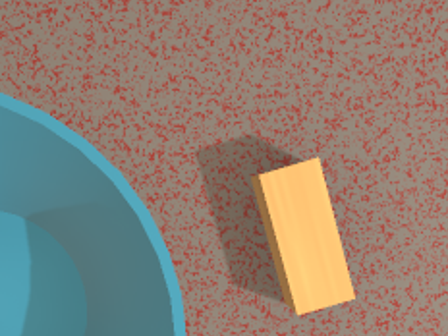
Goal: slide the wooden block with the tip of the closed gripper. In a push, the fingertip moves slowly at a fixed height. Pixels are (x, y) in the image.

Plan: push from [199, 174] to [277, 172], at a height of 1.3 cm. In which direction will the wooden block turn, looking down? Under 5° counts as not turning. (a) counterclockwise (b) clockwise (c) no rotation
b
